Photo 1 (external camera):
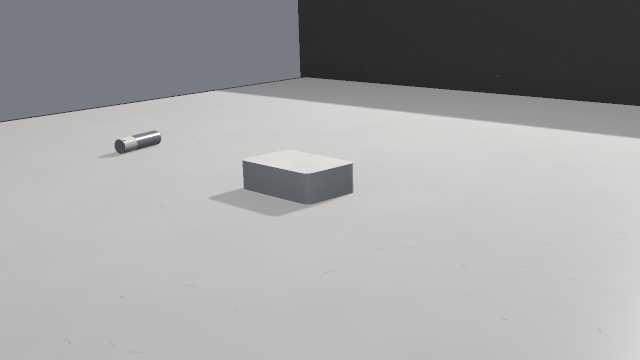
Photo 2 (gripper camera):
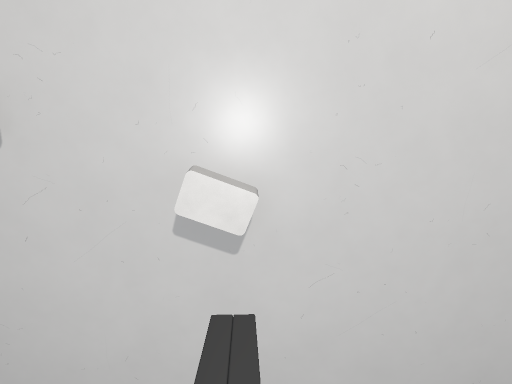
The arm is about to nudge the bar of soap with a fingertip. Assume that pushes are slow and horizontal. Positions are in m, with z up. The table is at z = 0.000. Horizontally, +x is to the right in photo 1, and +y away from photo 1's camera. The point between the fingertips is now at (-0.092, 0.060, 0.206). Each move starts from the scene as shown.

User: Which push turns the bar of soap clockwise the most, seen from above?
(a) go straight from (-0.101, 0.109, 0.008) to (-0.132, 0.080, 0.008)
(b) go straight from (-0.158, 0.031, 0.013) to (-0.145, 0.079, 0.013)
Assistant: (b)

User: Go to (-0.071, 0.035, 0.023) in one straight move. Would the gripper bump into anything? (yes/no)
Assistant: no

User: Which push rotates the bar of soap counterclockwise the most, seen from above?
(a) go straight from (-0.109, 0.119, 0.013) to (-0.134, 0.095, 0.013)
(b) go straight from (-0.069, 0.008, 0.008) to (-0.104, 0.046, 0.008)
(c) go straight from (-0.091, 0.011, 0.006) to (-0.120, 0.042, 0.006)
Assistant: (a)

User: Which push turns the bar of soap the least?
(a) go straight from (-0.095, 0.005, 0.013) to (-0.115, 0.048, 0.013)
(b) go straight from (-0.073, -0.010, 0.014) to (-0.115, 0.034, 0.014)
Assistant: (a)

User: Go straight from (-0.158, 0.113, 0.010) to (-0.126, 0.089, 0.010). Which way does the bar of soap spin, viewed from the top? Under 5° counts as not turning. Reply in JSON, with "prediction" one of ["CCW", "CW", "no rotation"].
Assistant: {"prediction": "CW"}

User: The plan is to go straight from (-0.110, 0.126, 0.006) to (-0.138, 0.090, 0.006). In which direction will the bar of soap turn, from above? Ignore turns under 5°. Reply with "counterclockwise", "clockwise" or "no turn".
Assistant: counterclockwise

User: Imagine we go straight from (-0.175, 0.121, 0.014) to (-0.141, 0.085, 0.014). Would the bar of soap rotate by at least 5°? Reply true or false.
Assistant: false

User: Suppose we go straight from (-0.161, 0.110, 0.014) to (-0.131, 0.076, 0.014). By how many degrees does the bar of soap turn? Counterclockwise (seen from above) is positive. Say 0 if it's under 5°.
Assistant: 0

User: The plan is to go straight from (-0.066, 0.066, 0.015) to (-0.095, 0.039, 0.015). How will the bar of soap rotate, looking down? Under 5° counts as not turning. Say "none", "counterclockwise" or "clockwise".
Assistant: clockwise

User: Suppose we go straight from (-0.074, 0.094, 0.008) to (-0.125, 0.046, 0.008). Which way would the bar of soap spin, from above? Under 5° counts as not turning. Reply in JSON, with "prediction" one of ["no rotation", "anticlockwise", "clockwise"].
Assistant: {"prediction": "clockwise"}

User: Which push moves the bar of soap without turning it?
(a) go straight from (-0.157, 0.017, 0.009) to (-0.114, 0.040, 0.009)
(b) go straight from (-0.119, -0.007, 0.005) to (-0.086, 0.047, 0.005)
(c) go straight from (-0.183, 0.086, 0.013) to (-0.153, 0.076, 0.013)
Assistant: (c)
